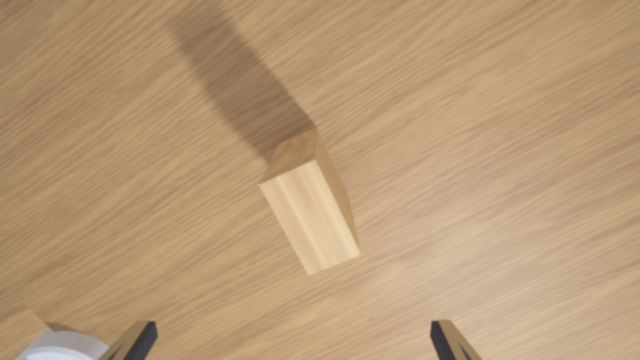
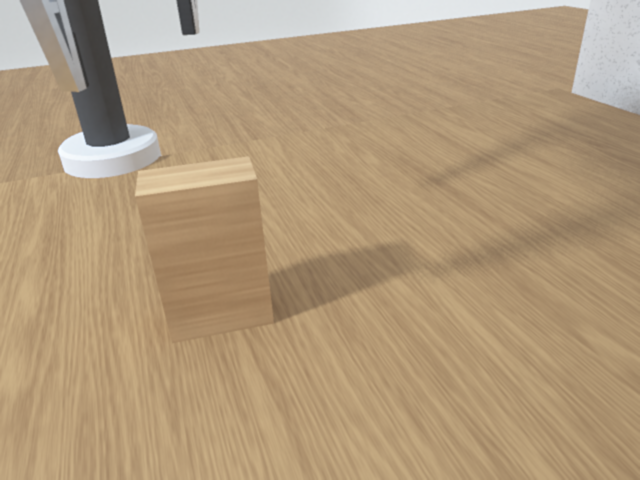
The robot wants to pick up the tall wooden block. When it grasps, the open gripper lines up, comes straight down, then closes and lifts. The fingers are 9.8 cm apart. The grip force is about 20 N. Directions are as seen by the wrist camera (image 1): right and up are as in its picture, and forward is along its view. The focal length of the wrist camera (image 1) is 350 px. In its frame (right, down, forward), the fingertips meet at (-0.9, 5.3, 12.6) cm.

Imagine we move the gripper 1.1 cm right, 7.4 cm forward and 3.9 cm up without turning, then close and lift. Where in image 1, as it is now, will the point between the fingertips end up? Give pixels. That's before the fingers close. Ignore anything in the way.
(322, 204)

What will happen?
It's held firmly, and lifts cleanly.

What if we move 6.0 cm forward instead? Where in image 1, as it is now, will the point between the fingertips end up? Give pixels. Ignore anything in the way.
(302, 280)

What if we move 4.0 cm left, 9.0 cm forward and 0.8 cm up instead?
(240, 253)

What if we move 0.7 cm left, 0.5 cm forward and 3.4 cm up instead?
(275, 231)

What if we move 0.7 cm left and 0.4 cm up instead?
(273, 316)

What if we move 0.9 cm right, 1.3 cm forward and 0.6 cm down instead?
(318, 330)
